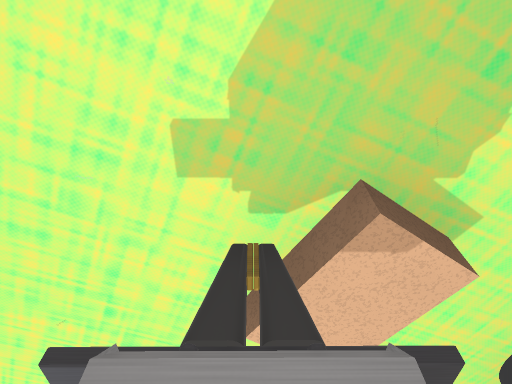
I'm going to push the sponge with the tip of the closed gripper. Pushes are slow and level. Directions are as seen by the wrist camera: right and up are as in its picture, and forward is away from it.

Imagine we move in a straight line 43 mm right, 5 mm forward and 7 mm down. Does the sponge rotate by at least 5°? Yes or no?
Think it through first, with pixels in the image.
The push goes from [253, 248] to [345, 262].
In the image, it goes mostly right.
The center of mass is at [346, 287]. Projected to the push's height, it's at [349, 296].
The push's line passes above the center of mass.
Pushing right, above the center of mass, turns it clockwise.
Answer: Yes

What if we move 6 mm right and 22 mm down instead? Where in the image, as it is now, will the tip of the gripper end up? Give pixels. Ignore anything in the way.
[266, 298]

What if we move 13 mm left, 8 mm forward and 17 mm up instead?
[226, 209]

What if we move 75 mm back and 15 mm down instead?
[249, 379]
